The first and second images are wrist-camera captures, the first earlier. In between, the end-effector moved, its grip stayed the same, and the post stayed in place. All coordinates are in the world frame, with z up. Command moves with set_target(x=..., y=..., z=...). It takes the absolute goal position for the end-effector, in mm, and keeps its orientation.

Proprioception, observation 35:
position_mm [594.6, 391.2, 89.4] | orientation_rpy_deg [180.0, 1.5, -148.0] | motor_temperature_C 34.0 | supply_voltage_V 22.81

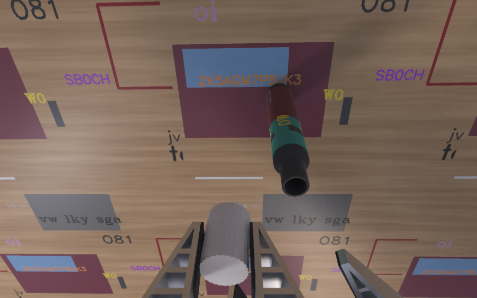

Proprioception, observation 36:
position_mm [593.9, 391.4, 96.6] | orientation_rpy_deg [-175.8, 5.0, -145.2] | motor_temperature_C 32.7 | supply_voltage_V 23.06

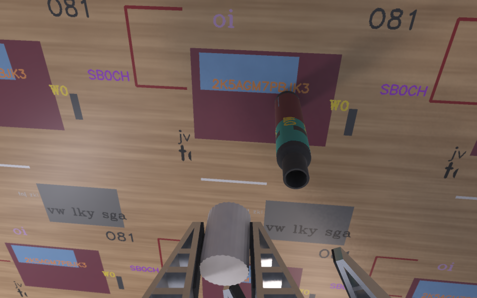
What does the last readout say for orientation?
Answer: [-175.8, 5.0, -145.2]

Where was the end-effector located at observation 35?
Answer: [594.6, 391.2, 89.4]

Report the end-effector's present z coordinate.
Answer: 96.6

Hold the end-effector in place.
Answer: set_target(x=593.9, y=391.4, z=96.6)
